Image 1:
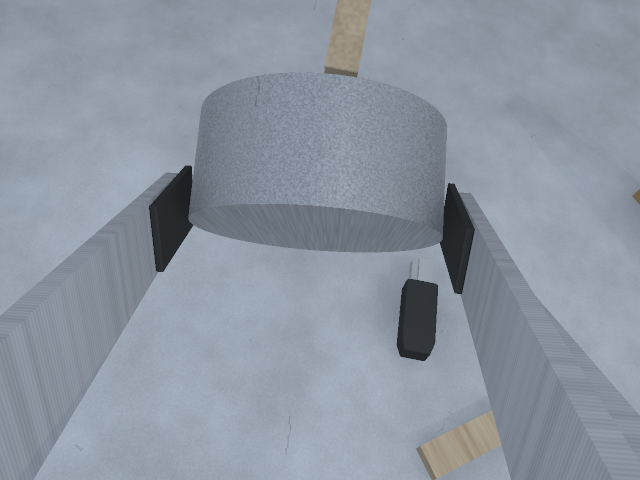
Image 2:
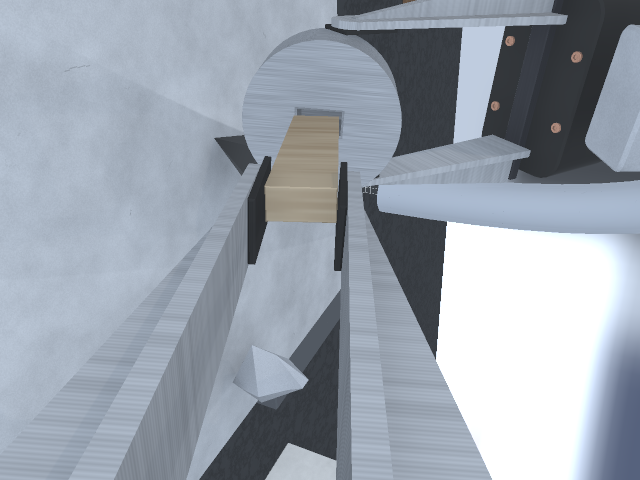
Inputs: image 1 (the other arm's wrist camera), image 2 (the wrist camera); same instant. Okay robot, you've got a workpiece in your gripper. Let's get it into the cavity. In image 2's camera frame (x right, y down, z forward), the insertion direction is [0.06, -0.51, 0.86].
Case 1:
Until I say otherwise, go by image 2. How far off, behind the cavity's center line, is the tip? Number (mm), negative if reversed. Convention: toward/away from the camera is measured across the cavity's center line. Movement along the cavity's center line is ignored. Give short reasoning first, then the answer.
Image 2: tip at [316, 127], cavity at [318, 123]
Image 1: tip at [339, 83], cavity at [325, 130]
Let g be the gap along the axis, d the offset away from image 2's camera, and s the offset to the right in image 2
s ≈ -0.5 mm
In image 2 it looks 1.6 mm out along the axis: 0.31 g + 0.95 d = 1.6
In image 1 it looks 11.7 mm out along the axis: 0.94 g - 0.07 d + 0.35 s = 11.7
Solving: g = 12.5 mm, d = -2.4 mm
Final answer: -2.4
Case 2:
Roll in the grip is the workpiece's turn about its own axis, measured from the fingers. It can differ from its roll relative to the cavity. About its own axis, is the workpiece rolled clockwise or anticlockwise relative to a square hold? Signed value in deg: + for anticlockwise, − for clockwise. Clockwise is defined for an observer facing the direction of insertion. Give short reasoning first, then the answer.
Across its tip, its midline runs from [293, 127] to [338, 128]
Square in the fingers, that would run from [293, 125] to [338, 129]
So it's rolled about 3° anticlockwise
Final answer: +3
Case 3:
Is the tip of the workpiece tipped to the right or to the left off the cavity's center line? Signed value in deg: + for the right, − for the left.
0
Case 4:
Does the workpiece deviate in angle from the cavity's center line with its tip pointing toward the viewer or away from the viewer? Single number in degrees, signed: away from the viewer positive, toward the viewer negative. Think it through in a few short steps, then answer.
If it were straight, the workpiece would be seen about 19° from end-on
It's seen about 12° from end-on
Its rear end leans 19 - 12 = 7° toward the viewer, so its tip points away from the viewer
Final answer: +7
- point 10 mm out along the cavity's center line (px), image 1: [328, 92]
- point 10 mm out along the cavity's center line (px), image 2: [316, 132]
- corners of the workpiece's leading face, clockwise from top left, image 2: [293, 115], [339, 116], [338, 139], [294, 138]
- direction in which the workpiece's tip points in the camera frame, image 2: [0.03, -0.41, 0.91]
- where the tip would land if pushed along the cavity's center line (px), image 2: [318, 116]
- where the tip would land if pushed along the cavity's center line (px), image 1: [335, 131]
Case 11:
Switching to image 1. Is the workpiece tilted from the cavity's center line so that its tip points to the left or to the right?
left
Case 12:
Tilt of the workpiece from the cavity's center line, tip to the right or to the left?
left
